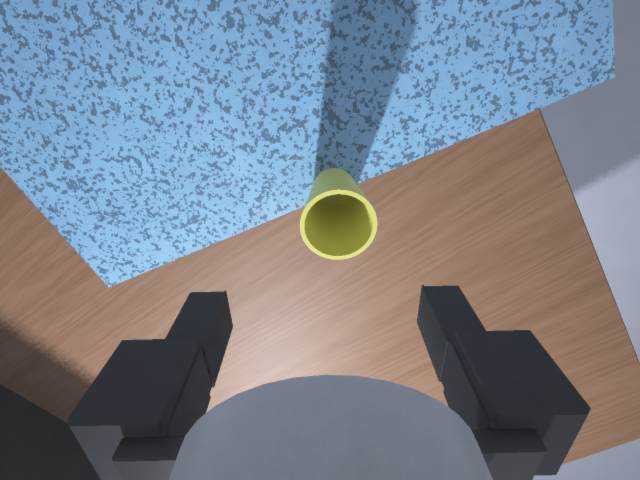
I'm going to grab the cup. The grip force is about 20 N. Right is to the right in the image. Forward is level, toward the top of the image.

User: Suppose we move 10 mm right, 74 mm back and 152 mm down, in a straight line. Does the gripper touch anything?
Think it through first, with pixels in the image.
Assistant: Path of the gripper's tip: (324, 306) to (331, 264)
Height above the table: 212 mm to 60 mm
Nothing is in the way.
Answer: No

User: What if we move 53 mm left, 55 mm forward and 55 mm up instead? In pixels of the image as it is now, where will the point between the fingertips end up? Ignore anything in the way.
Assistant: (79, 270)

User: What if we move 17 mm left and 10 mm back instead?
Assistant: (286, 324)

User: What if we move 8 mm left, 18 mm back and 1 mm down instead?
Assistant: (307, 337)

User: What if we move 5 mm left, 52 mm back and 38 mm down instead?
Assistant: (314, 335)
